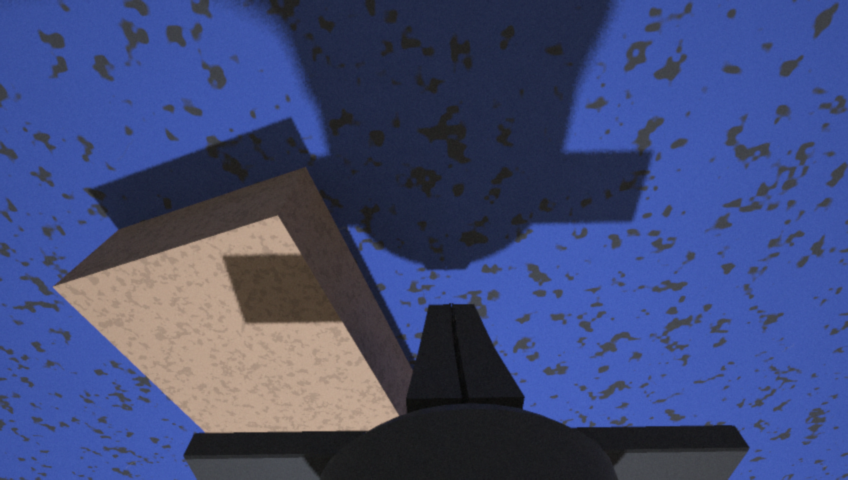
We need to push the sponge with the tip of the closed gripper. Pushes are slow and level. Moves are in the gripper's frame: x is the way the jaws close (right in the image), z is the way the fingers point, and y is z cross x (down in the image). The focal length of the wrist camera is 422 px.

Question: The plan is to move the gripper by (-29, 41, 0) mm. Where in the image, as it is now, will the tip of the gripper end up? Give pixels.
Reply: (370, 402)

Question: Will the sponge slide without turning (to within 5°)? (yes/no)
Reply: no

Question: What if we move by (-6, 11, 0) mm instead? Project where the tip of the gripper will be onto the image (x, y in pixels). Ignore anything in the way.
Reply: (431, 345)
